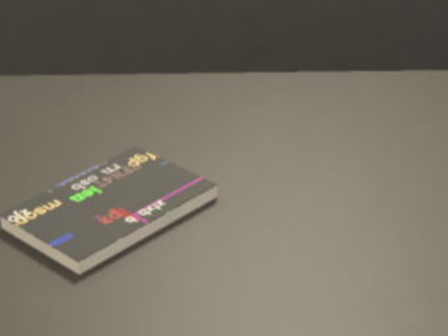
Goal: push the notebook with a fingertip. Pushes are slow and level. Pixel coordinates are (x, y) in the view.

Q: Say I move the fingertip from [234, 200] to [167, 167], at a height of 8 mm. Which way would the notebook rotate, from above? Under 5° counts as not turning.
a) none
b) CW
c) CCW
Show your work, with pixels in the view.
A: In the view, it goes mostly left.
The center of mass is at [109, 205].
The push's line passes above the center of mass.
Pushing left, above the center of mass, turns it counterclockwise.
Answer: c
